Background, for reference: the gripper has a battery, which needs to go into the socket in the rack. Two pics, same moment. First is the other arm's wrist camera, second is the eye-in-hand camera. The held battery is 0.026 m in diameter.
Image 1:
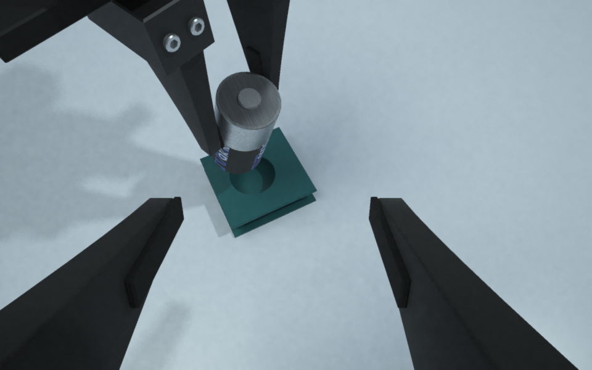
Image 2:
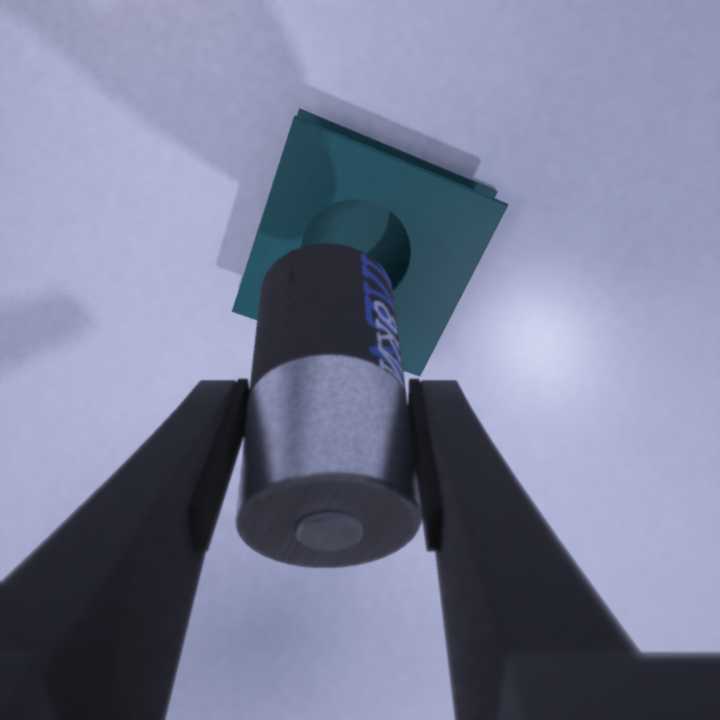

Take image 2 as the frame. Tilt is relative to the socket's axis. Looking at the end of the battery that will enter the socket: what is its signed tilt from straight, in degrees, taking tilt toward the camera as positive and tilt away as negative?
16°
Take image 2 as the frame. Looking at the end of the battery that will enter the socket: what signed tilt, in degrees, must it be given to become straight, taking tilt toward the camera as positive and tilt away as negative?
-16°
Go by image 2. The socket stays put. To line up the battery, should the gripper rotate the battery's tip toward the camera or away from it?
Rotate the tip 16° away from the camera.
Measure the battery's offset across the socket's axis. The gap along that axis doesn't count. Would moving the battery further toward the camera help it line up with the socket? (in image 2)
No
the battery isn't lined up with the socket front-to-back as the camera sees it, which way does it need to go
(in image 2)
back, away from the camera
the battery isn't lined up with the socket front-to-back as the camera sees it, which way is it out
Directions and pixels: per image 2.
forward, toward the camera
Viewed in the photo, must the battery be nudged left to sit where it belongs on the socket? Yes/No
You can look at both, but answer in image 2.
No
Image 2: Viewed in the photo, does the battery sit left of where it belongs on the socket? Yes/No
Yes
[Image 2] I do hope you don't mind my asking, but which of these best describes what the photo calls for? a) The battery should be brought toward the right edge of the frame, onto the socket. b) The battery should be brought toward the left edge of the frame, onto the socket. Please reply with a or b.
a
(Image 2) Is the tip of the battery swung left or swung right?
It's swung left.
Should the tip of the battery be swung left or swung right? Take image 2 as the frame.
It should be swung right.
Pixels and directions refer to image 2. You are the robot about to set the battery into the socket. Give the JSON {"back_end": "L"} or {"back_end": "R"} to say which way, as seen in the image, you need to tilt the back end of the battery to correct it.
{"back_end": "L"}
